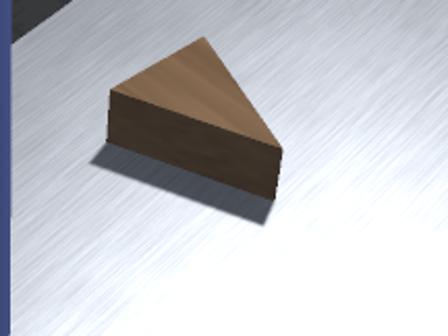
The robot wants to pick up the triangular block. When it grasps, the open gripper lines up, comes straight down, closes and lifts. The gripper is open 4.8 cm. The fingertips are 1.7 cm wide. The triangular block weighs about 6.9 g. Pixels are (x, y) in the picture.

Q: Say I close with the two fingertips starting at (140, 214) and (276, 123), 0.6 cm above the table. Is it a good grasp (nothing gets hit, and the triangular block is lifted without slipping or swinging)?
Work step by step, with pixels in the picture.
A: Way in: clear.
The fingers overlap it by 1.0 cm from their tips.
Width at the pads: 1.5 cm
Once gripped, the pads press on it about 20° from head-on.
Weight: about 6.9 g
Center of mass: (195, 116), 1.3 cm horizontally from the middle of where it's gripped
The pads can hold that.
Answer: Yes
